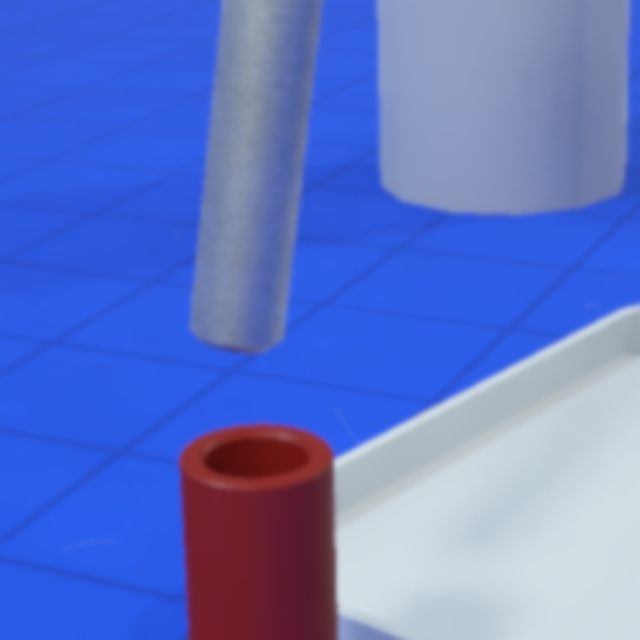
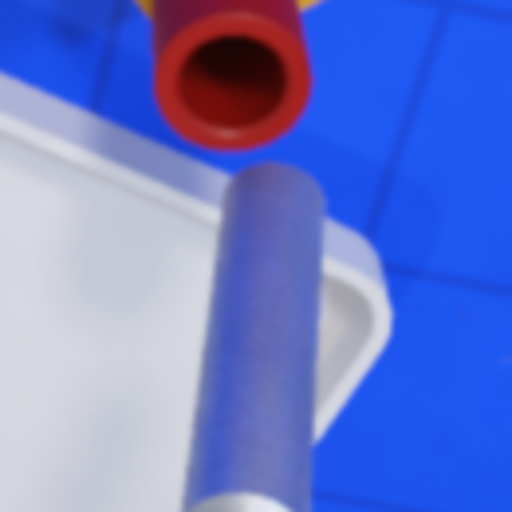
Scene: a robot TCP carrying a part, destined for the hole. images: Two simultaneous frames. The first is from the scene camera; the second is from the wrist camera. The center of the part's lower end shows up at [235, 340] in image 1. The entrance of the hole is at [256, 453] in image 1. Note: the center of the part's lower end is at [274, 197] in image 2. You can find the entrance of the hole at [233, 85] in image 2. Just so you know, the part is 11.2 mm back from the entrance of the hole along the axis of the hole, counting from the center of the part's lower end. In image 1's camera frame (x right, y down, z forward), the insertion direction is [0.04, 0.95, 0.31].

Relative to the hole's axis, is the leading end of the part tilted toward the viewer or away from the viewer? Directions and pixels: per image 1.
Toward
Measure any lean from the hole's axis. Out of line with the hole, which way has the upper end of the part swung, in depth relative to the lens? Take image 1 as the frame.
Away from the lens
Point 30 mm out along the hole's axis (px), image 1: [246, 213]
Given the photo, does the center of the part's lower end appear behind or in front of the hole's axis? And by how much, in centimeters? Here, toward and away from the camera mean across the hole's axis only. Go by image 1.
Behind, 0.9 cm
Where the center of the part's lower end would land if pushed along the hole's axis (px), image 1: [239, 424]
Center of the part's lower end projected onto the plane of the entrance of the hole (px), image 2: [267, 145]
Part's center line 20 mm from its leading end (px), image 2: [263, 317]
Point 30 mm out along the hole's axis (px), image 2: [249, 234]
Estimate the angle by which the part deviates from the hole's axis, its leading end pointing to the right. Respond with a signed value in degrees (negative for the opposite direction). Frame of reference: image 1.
-8
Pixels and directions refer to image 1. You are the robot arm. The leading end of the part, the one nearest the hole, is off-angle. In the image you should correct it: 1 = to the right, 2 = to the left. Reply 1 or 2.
1
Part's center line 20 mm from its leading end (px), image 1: [252, 182]
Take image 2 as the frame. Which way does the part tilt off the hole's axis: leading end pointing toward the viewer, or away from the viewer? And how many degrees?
Toward, 3°
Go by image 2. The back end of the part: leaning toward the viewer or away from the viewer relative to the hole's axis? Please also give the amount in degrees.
Away, 3°
